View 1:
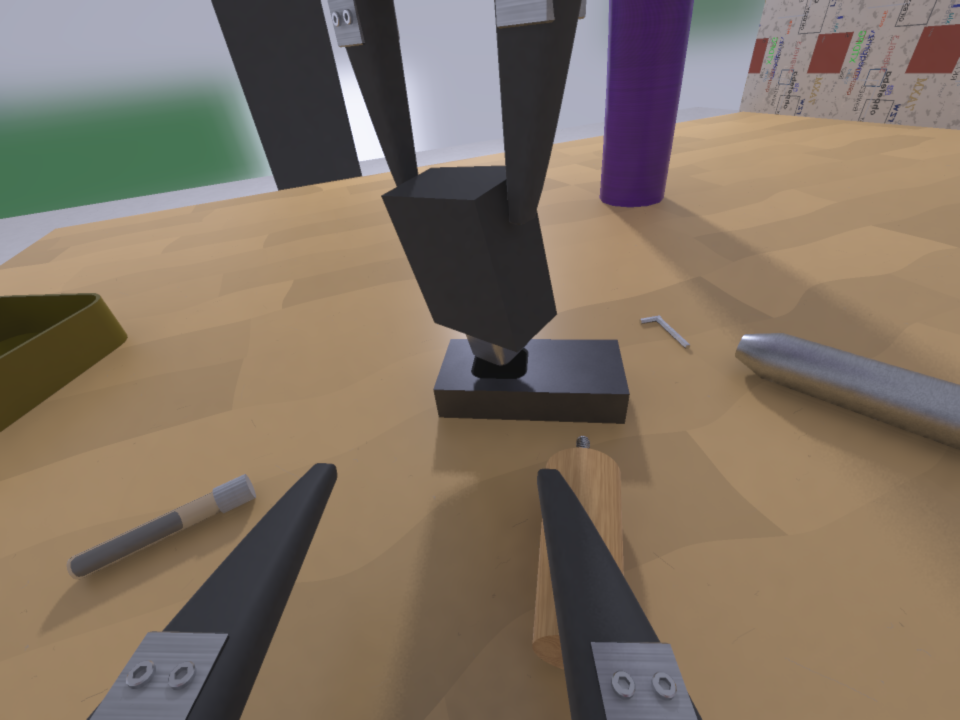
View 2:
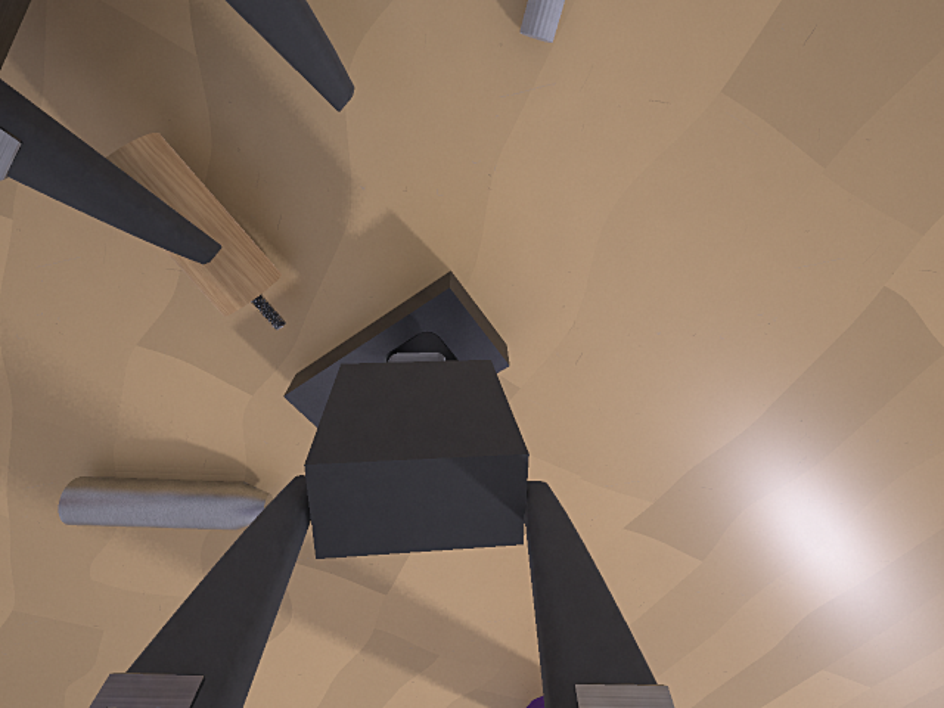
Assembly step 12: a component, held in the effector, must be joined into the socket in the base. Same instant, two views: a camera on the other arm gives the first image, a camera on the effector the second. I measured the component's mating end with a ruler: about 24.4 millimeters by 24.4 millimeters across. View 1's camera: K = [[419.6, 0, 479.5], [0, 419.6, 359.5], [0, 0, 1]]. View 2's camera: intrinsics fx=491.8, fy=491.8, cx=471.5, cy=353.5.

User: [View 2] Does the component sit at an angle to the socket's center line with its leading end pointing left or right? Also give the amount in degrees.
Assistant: 4 degrees left
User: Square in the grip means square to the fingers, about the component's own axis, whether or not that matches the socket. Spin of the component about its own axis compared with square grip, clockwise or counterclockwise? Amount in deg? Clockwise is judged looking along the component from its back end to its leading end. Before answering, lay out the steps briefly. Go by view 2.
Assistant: Across its leading end, its midline runs from [390, 379] to [444, 377]
Square in the fingers, that would run from [390, 378] to [444, 377]
So it's rolled about 1° counterclockwise
So: 1 degree counterclockwise
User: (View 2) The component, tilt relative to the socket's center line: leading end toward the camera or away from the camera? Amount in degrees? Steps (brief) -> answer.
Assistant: Leading end at [417, 378]
50 mm back along its center line: [419, 437]
If it were straight, that would be at [405, 457]
The difference has a component of 20.0 px toward the camera
At about 2.23 px/mm, that's 20.0 / 2.23 = 9.0 mm
Its back end leans asin(9.0 / 50) = 10° that way, so its leading end points away from the camera
So: 10 degrees away
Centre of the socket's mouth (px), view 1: [500, 361]
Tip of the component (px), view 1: [501, 347]
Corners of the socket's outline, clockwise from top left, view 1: [478, 346], [527, 347], [524, 378], [471, 377]
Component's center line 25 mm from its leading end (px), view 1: [489, 308]
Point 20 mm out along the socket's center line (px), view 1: [498, 330]
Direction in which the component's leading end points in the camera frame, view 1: [0.27, 0.75, 0.61]
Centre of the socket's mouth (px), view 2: [424, 366]
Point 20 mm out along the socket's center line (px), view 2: [420, 391]
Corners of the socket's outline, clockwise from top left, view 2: [380, 360], [430, 328], [466, 373], [418, 401]
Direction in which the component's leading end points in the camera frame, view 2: [-0.11, -0.35, 0.93]
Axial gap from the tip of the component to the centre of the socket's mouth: 10.5 mm
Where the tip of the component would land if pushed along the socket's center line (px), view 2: [419, 365]
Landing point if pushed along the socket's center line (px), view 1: [502, 363]
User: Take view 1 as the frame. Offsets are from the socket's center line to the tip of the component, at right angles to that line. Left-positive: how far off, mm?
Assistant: -1.0 mm
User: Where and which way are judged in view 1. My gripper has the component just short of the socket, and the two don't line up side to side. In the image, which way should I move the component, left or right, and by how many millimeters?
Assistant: Left, 1.0 mm
